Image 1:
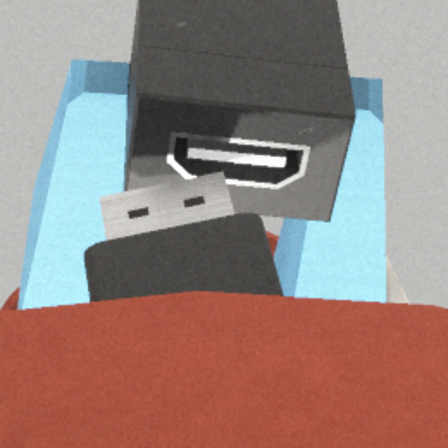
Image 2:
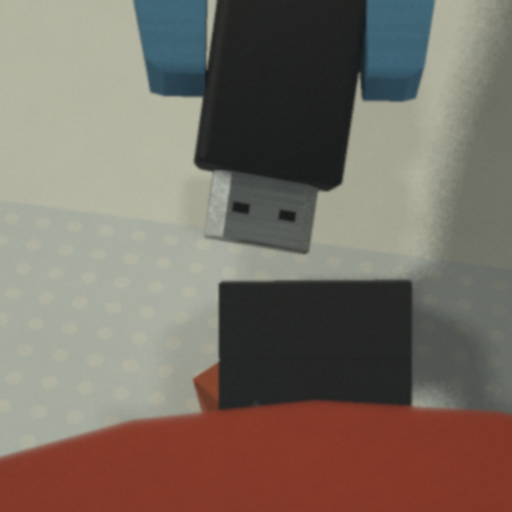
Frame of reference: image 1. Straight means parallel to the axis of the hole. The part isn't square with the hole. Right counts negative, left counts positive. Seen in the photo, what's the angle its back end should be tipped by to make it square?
8°

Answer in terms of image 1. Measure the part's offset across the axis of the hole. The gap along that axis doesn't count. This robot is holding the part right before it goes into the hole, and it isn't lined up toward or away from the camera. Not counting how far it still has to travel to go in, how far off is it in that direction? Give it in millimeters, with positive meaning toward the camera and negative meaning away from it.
-1 mm

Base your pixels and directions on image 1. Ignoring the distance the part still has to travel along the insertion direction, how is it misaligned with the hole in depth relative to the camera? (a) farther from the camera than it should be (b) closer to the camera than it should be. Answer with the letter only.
a

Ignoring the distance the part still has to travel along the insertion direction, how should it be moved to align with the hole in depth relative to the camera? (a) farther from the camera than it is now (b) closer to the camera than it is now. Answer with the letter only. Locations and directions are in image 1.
b

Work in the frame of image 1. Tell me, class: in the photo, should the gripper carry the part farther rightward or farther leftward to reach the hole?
It should carry it farther rightward.

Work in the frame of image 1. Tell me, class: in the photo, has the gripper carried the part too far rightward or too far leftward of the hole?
It has carried it too far leftward.

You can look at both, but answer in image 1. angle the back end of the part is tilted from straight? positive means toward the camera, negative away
-3°

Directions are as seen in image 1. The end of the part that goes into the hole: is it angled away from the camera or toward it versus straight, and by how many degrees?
Toward the camera, 3°

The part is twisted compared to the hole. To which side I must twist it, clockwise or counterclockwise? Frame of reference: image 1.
Clockwise

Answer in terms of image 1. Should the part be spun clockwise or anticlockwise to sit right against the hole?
clockwise
